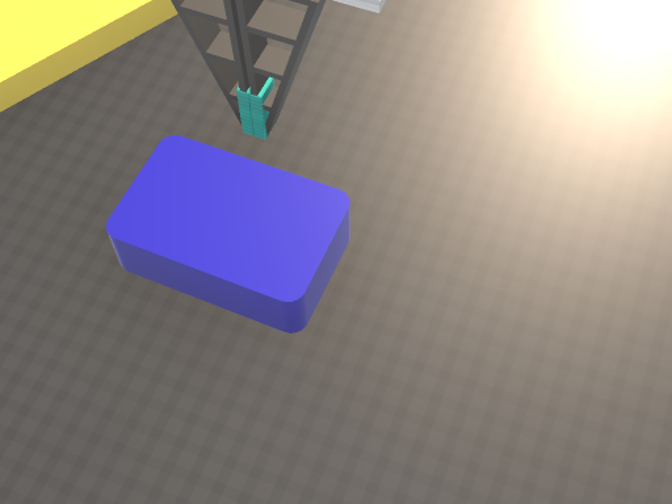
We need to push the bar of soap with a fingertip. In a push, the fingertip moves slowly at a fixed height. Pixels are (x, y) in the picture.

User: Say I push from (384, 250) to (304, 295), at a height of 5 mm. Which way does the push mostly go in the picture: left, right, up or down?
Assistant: left

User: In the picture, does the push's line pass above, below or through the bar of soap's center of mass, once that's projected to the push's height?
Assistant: Below it

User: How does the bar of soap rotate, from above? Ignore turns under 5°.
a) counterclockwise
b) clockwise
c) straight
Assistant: b
